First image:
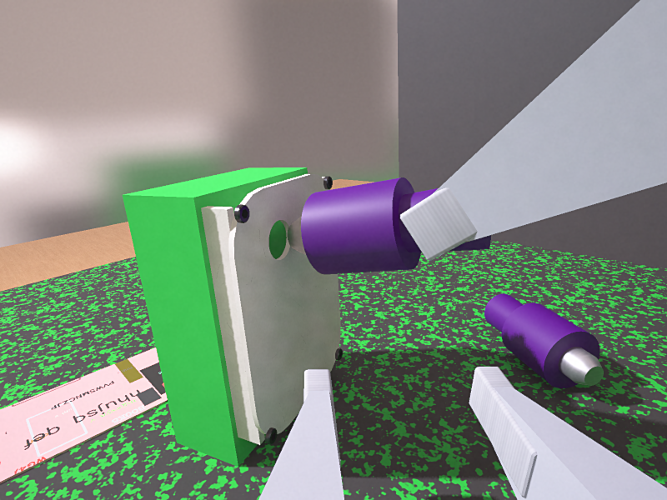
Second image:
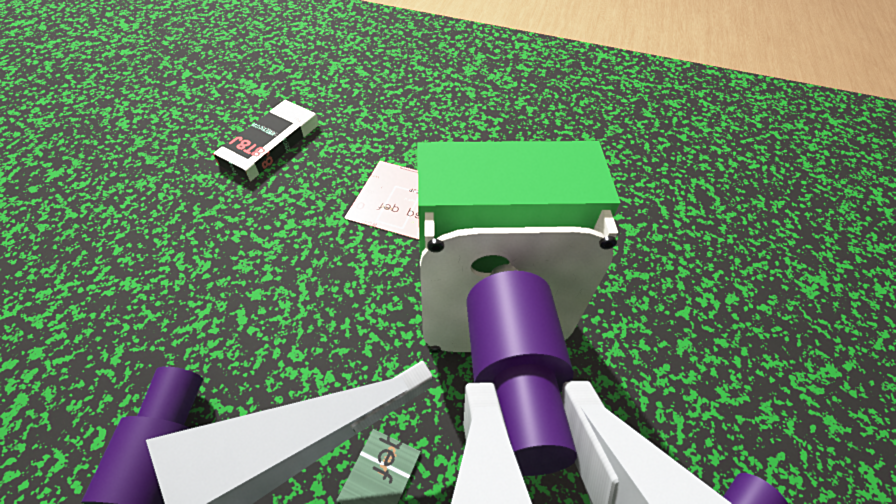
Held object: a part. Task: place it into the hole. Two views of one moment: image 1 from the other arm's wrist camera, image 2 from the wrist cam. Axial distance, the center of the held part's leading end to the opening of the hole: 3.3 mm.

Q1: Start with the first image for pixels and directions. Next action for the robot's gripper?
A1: Swing the part's back end 9° down in the image and 3° away from the camera, pivoting on its tip. Move the part 2 mm down in the image and 4 mm towards the camera. Then slide it straight in.
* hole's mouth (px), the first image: (280, 240)
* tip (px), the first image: (294, 236)
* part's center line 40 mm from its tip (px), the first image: (399, 224)
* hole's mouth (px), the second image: (490, 266)
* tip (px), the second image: (504, 273)
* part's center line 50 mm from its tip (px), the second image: (528, 404)
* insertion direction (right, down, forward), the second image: [-0.04, -0.81, 0.58]
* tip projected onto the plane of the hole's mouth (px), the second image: (502, 266)
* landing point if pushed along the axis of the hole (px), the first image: (287, 236)
